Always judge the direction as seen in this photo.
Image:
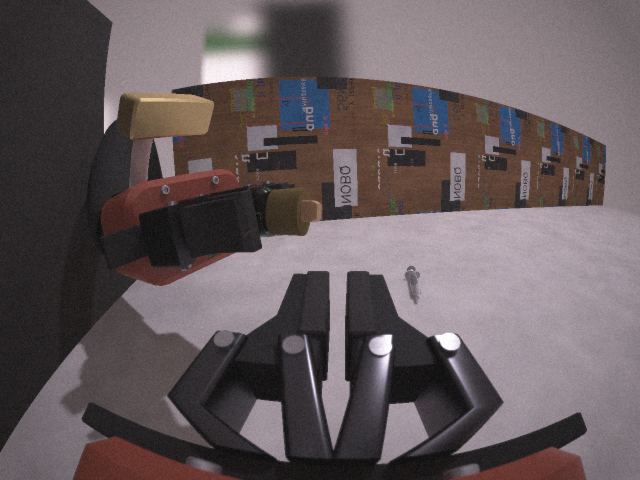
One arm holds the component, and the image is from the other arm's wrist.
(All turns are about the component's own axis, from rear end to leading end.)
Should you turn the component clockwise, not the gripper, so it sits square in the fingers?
no

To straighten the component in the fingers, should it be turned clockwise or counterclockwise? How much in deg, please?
counterclockwise, 17°
